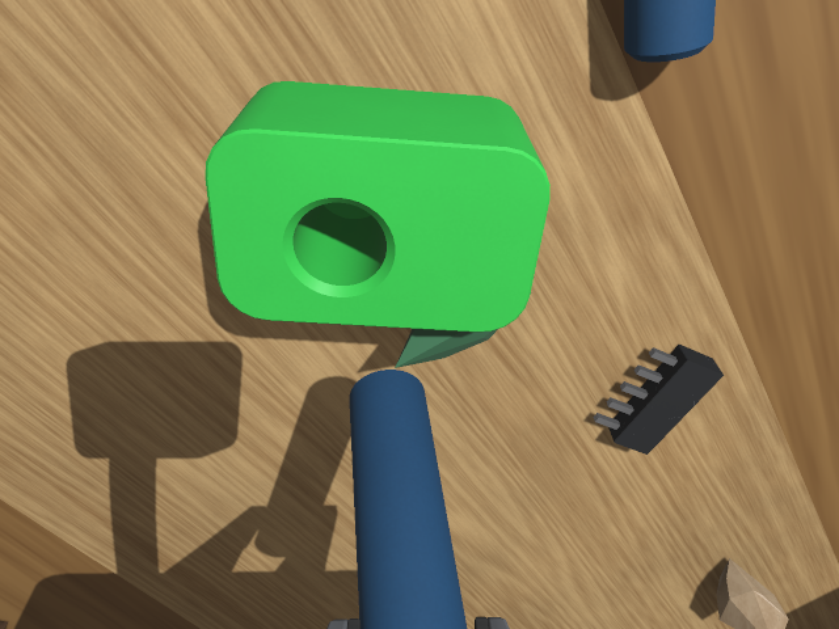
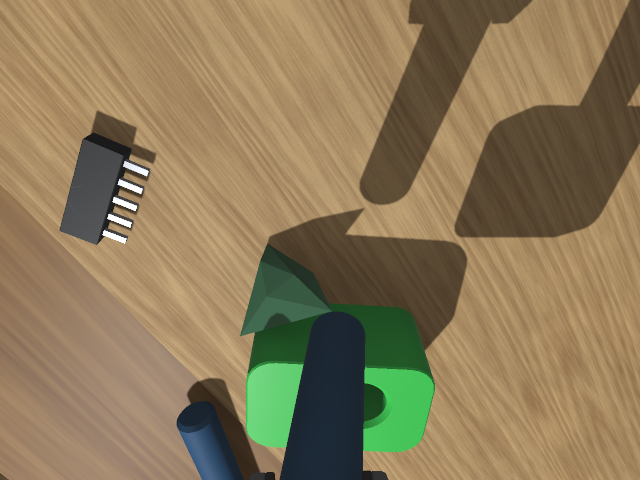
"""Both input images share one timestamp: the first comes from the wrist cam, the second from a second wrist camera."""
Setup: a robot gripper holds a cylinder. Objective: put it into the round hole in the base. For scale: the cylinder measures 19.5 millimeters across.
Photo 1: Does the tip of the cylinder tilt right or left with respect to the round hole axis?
left

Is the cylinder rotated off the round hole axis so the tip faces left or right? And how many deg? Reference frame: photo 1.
left, 7 degrees

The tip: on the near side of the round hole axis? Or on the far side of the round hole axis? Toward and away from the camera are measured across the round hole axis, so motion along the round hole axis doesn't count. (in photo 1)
far side

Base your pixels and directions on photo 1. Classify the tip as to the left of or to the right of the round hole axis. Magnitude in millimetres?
right, 15.0 mm

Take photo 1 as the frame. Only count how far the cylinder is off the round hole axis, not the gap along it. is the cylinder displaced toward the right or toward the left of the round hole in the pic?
toward the right

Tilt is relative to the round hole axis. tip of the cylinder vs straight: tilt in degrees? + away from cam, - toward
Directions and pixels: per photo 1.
-4°

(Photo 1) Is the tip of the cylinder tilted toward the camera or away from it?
toward
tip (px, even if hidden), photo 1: [386, 391]
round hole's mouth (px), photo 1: [339, 250]
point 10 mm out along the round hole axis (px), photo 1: [334, 272]
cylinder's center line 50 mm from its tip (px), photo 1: [407, 573]
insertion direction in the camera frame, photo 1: [-0.01, -0.56, 0.83]
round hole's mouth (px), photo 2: [360, 406]
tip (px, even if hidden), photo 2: [338, 332]
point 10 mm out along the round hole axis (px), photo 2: [362, 427]
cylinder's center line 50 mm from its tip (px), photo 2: [325, 440]
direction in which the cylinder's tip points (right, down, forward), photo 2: [0.10, -0.38, 0.92]
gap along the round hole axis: 3.0 mm
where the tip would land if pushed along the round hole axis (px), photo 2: [337, 326]
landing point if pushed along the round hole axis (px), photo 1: [387, 384]

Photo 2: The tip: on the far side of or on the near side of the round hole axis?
near side

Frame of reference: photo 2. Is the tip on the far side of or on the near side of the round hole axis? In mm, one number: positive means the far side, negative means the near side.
-40.6

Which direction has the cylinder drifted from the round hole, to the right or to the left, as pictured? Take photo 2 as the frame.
It has drifted to the left.
